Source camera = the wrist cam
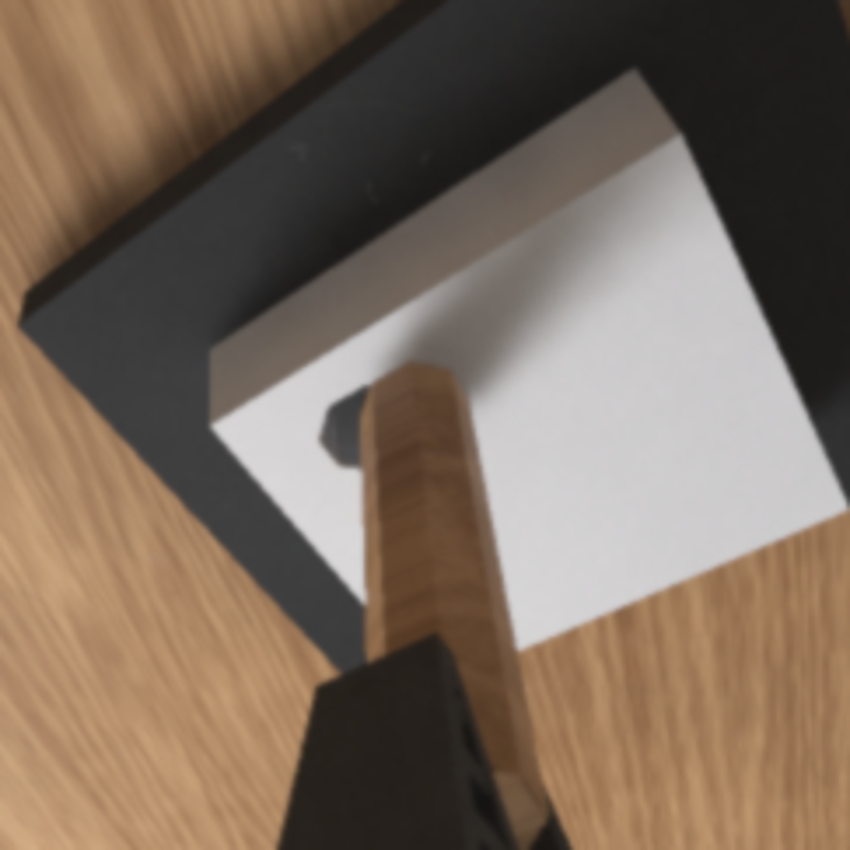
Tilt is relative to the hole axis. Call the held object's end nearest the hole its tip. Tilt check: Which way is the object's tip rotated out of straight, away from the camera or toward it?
The tip is rotated 9° away from the camera.
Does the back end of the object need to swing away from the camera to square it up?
Yes
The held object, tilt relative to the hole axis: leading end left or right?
right
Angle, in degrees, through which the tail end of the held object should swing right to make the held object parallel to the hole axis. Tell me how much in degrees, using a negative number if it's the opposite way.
3
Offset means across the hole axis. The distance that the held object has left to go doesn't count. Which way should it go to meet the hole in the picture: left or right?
Left
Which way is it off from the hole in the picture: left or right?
Right
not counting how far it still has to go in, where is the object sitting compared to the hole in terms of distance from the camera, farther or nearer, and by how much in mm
nearer, 2.9 mm
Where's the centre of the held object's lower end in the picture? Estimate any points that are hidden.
(413, 409)
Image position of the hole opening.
(371, 429)
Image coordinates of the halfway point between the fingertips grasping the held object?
(428, 725)
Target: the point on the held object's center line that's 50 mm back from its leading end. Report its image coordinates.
(432, 582)
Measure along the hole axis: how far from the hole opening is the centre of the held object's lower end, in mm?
1.4 mm
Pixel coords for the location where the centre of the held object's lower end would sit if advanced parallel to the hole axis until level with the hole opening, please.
(412, 404)
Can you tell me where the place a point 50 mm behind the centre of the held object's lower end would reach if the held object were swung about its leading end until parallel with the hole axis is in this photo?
(460, 622)
